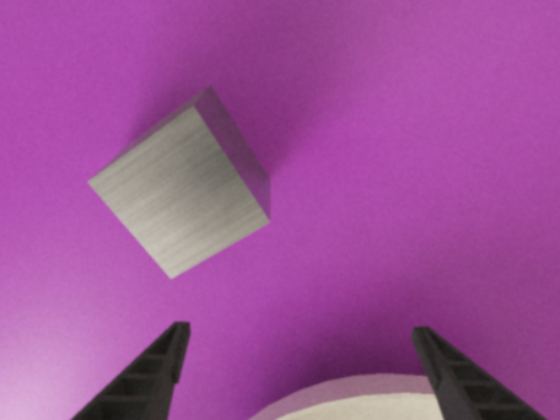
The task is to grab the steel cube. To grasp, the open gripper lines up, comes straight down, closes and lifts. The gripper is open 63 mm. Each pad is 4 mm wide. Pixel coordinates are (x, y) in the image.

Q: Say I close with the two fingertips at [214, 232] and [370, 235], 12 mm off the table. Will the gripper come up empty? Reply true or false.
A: true
